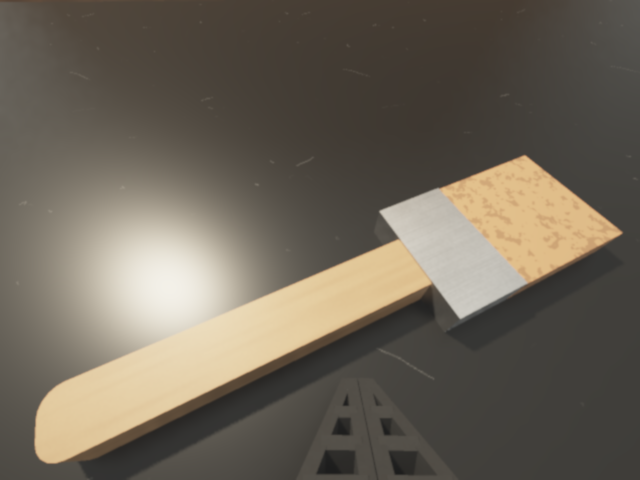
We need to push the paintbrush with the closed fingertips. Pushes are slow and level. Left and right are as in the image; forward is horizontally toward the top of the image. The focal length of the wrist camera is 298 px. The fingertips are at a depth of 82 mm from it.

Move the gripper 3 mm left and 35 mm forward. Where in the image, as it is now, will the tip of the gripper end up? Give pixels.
[341, 275]

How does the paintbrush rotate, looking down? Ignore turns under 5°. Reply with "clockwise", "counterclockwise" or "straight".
clockwise

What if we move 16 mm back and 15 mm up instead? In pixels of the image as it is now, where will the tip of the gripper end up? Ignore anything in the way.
[369, 466]

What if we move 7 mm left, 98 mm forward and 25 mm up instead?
[326, 98]

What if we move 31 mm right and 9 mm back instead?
[480, 428]
